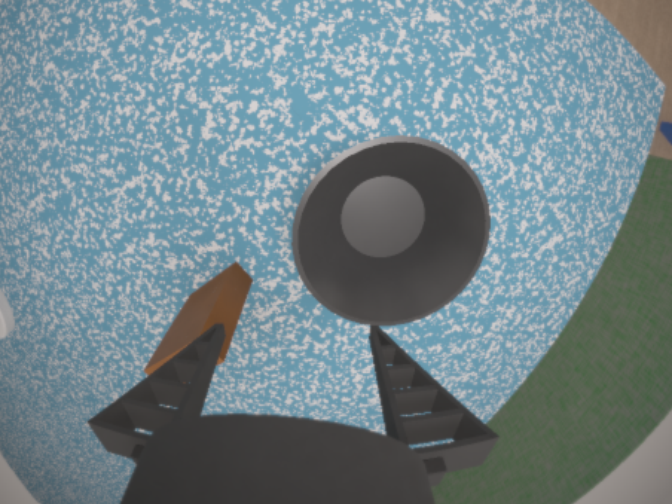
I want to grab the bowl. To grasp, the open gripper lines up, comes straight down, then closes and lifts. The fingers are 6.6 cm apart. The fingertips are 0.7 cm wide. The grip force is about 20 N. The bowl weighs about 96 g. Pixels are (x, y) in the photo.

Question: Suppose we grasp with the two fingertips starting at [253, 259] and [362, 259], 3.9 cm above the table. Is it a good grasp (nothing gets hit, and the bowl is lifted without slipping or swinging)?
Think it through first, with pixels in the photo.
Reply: Way in: clear.
The fingers overlap it by 0.7 cm from their tips.
Width at the pads: 0.9 cm
Once gripped, the pads press on it about 20° from head-on.
Weight: about 96 g
Center of mass: [388, 226], 5.7 cm horizontally from the middle of where it's gripped
That's more twist than the pads can resist.
Answer: No
